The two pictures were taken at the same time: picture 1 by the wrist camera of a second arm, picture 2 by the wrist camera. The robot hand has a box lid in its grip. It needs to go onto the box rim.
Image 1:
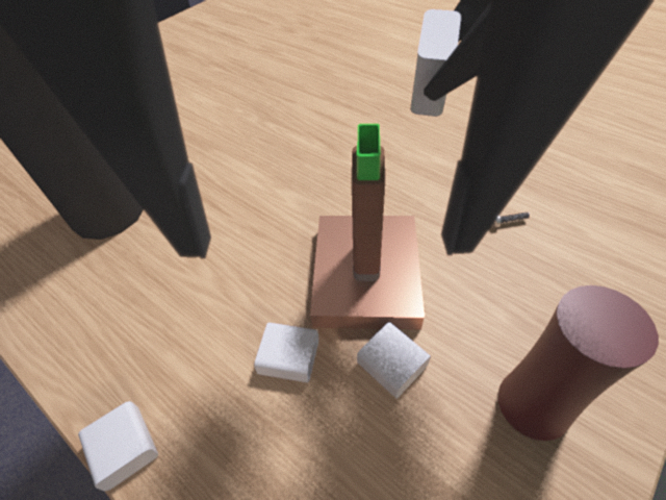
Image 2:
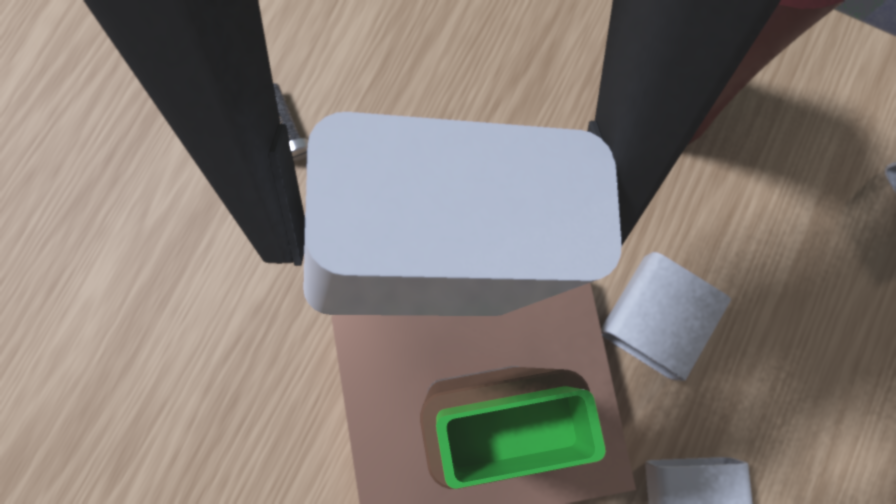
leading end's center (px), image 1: [429, 92]
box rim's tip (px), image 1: [368, 139]
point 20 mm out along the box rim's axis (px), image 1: [369, 106]
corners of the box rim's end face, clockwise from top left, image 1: [357, 123], [379, 123], [380, 155], [356, 156]
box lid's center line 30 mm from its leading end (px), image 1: [438, 41]
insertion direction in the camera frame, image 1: [0.05, 0.63, 0.78]
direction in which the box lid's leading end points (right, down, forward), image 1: [0.06, 0.45, 0.89]
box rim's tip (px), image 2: [520, 438]
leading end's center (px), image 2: [413, 261]
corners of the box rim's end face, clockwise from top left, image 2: [434, 417], [592, 388], [607, 459], [447, 490]
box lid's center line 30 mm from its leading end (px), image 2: [461, 208]
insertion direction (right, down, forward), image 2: [-0.02, 0.17, 0.99]
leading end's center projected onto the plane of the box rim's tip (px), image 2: [418, 278]
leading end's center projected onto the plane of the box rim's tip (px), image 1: [424, 123]
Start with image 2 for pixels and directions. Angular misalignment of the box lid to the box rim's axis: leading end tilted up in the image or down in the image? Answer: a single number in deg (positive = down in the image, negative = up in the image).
2
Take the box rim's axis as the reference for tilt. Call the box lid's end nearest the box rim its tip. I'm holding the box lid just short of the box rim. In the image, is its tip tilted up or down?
Down
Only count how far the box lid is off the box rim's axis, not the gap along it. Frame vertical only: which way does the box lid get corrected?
Toward the bottom
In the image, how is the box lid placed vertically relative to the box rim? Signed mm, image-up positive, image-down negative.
+28.3 mm
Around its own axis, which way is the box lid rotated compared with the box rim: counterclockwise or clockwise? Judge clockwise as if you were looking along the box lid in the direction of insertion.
clockwise
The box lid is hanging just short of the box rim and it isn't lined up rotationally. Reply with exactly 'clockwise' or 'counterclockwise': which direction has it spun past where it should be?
clockwise
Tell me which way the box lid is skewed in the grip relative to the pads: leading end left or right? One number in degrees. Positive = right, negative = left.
-12
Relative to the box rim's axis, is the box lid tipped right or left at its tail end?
right
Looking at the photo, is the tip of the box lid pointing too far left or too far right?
It's pointing too far left.
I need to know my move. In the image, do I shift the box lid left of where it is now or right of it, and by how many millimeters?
Right of it, 18.2 mm
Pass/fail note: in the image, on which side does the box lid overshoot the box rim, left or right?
Left
